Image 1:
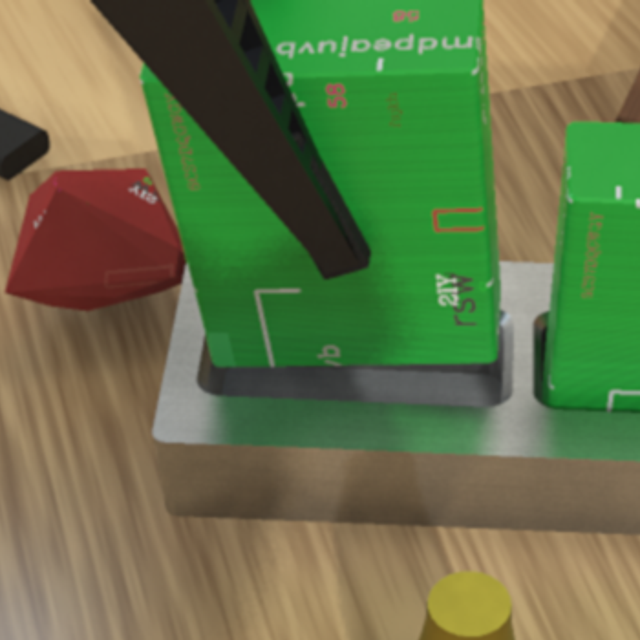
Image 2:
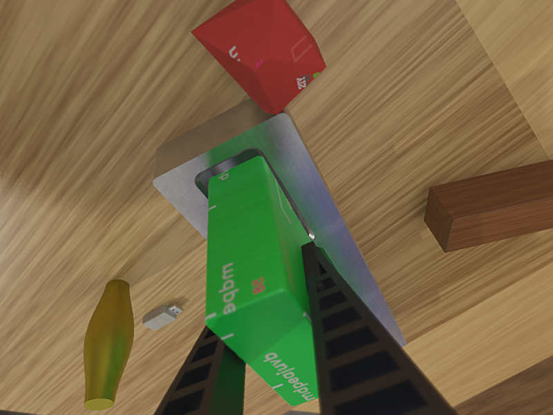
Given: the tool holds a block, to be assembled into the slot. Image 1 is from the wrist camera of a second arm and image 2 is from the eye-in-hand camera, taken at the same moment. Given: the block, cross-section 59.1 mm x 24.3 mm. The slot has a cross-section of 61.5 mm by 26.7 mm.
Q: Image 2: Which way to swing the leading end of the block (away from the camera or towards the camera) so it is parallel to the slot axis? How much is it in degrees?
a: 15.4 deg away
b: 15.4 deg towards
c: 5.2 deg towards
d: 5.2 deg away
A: c

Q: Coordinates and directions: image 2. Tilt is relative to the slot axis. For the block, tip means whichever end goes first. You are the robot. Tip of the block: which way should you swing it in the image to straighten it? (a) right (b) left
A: b

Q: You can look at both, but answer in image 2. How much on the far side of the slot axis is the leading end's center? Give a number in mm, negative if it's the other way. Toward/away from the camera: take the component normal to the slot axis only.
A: -0.6

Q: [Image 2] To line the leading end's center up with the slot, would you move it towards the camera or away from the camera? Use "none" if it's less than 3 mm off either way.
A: none
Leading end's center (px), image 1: [358, 326]
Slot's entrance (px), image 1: [358, 350]
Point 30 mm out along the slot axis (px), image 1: [354, 234]
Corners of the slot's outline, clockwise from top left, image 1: [219, 302], [504, 314], [503, 400], [204, 388]
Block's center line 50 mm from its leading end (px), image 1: [326, 120]
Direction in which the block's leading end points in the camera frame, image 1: [0.07, 0.60, 0.80]
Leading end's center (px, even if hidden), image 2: [266, 217]
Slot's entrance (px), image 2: [260, 211]
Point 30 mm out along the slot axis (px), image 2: [271, 263]
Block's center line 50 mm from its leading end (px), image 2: [281, 310]
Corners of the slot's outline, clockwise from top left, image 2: [196, 179], [255, 149], [312, 238], [264, 259]
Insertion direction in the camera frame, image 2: [-0.17, -0.67, 0.73]
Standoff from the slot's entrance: 4.7 mm
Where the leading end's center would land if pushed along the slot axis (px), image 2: [264, 210]
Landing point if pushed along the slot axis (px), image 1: [359, 343]
